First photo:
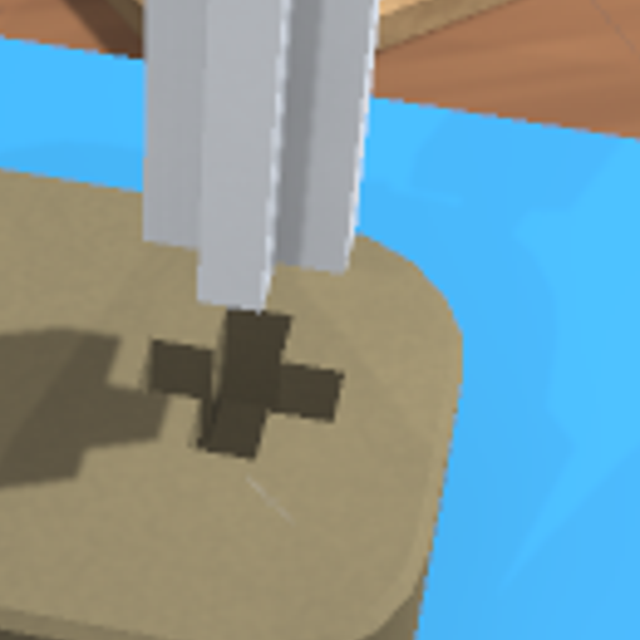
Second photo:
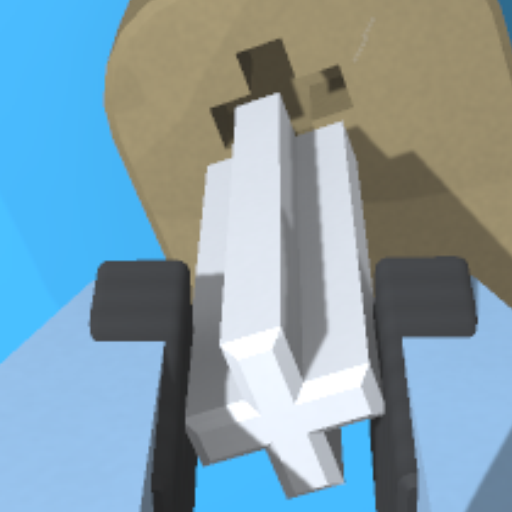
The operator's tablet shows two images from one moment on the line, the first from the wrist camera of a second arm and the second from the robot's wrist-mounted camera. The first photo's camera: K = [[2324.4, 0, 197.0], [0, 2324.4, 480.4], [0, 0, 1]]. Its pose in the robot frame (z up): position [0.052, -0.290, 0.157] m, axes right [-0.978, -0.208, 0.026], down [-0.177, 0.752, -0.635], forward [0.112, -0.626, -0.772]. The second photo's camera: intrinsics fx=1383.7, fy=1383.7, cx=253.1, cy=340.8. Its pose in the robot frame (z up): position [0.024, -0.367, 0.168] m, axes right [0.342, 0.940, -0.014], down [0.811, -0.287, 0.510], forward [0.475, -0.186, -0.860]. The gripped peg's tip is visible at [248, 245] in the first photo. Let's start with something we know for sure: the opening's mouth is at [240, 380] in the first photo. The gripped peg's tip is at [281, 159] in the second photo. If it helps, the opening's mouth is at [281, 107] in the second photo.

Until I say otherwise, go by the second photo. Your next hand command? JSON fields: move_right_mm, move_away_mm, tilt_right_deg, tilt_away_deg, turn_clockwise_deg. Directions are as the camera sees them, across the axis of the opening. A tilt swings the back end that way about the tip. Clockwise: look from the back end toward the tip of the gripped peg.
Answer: {"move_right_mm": 0.0, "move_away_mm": 0.0, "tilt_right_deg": 0, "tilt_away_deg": 0, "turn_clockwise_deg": 0}
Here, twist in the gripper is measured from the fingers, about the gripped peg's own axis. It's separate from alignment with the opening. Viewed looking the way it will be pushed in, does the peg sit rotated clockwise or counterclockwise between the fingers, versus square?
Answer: counterclockwise
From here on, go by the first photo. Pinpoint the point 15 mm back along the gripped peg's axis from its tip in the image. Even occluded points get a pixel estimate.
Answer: [261, 33]
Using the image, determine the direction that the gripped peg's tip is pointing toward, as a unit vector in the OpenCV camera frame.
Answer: [-0.03, 0.64, 0.77]
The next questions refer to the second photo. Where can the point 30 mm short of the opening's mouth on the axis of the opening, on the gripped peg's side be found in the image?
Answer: [282, 269]
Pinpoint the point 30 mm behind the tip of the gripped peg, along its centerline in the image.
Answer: [283, 354]
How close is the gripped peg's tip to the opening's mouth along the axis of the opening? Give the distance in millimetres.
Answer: 11.2 mm
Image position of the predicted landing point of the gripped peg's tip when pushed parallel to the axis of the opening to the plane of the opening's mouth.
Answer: [281, 108]
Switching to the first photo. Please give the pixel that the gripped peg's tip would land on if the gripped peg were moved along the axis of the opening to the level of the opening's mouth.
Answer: [240, 380]
